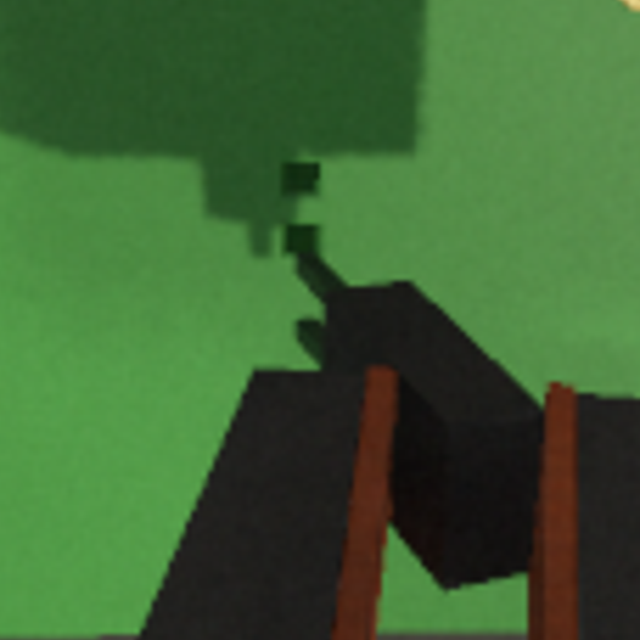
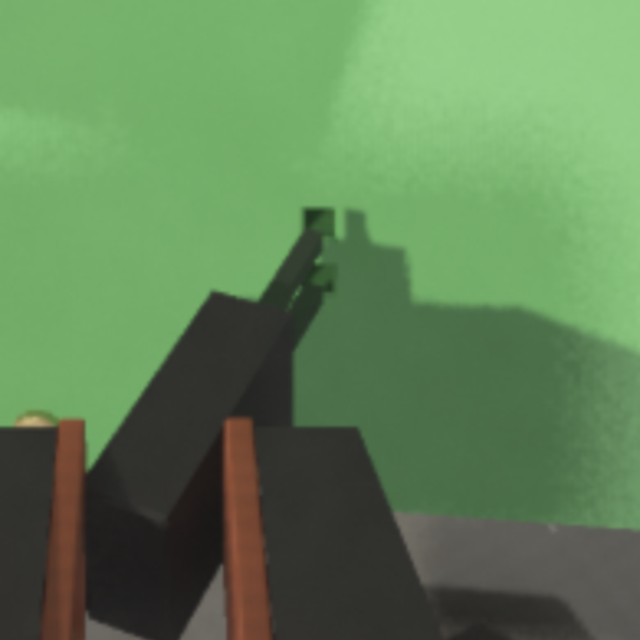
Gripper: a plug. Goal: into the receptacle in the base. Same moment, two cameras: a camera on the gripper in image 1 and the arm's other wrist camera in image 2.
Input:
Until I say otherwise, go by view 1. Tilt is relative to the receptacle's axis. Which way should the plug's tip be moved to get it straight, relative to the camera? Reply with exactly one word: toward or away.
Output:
toward
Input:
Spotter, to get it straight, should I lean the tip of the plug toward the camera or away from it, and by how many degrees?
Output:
Toward the camera, 7°
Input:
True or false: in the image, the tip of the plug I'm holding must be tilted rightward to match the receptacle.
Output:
True
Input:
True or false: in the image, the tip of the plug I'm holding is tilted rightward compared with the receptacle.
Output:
False
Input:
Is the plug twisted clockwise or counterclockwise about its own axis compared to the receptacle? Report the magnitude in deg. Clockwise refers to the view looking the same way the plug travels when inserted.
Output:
0°
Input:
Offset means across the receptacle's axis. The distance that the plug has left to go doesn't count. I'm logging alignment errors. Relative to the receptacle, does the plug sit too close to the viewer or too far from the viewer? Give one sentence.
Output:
It sits too far from the viewer.
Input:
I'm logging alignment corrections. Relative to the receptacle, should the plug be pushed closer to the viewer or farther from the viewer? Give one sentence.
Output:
It should be pushed closer to the viewer.
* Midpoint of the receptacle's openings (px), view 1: (301, 210)
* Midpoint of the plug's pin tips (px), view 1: (304, 295)
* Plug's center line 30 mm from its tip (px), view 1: (479, 485)
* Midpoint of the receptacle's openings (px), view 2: (318, 252)
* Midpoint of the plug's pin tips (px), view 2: (314, 265)
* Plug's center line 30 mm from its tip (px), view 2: (141, 545)
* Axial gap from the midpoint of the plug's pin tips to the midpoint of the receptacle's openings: 7.0 mm
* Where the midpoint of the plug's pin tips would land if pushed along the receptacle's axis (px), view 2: (317, 218)
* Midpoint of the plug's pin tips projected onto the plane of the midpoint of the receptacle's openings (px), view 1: (302, 246)
